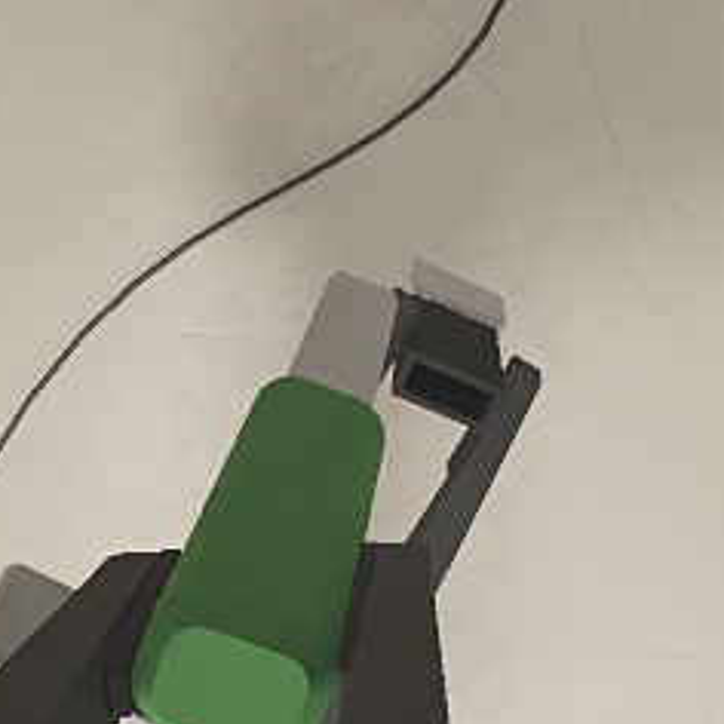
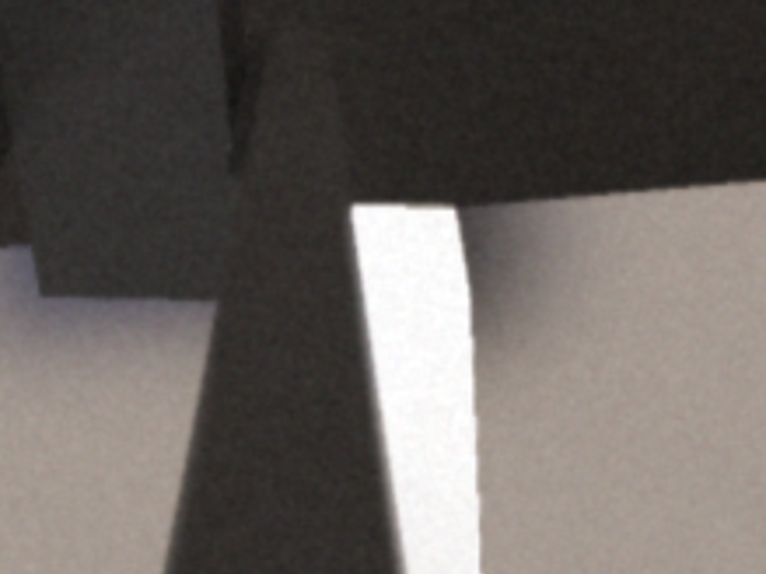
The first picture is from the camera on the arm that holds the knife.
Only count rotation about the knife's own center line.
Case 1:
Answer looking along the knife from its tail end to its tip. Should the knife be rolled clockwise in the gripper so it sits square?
No
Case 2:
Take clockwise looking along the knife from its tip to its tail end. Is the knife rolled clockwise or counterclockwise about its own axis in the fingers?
Counterclockwise
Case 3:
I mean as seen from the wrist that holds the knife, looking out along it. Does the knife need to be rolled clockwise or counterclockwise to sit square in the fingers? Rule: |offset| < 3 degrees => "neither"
Counterclockwise
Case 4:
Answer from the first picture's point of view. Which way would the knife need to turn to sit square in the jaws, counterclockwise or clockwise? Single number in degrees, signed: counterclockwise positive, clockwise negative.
+24.6
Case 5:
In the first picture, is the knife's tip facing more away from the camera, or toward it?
Away
